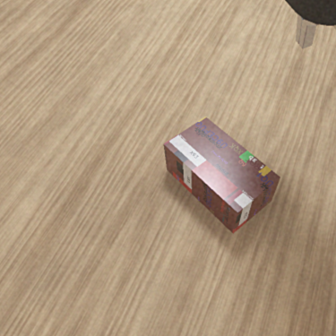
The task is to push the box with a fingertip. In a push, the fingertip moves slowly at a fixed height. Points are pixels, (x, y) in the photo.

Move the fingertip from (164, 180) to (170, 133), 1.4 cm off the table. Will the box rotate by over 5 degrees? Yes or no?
Yes

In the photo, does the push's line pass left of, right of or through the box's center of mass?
Left of it

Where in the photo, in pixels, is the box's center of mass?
(218, 173)

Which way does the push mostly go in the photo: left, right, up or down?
up
